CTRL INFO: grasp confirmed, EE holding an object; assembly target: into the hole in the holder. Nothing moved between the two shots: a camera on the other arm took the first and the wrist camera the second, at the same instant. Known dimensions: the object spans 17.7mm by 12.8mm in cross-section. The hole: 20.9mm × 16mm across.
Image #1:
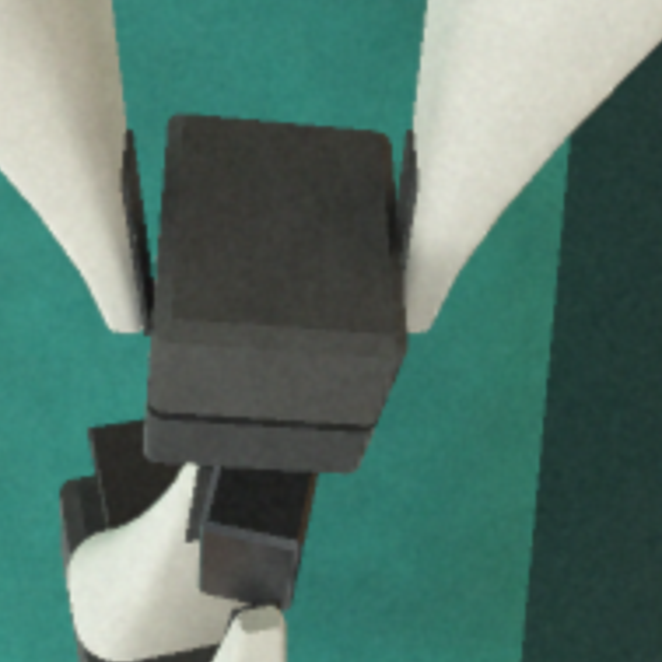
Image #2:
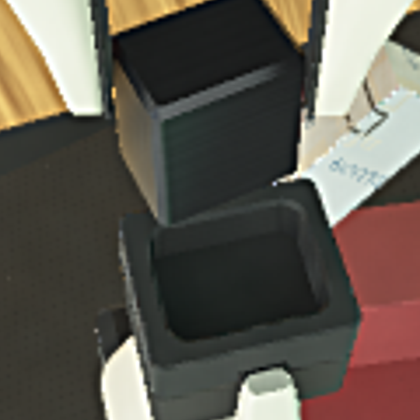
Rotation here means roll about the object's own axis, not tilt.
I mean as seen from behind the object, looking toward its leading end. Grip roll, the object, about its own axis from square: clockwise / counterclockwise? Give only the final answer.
Counterclockwise

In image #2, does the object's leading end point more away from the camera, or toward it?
Away

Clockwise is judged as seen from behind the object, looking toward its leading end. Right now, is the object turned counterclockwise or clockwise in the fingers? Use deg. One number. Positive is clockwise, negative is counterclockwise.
-26
